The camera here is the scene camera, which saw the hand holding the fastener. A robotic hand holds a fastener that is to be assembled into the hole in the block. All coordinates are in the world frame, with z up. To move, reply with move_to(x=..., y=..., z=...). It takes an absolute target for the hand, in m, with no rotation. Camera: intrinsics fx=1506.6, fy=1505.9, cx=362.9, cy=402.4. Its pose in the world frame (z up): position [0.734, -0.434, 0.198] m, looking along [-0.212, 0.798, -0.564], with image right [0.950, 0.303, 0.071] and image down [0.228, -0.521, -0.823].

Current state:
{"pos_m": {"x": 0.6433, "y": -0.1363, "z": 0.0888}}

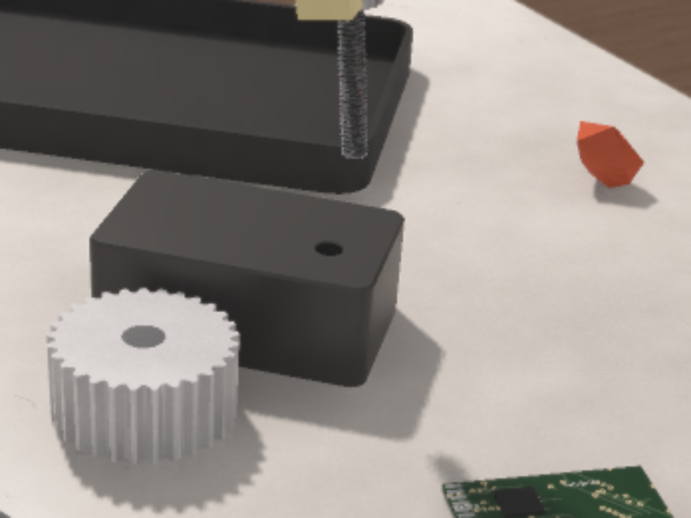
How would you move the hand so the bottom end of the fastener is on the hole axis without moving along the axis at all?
move_to(x=0.6381, y=-0.1341, z=0.0888)
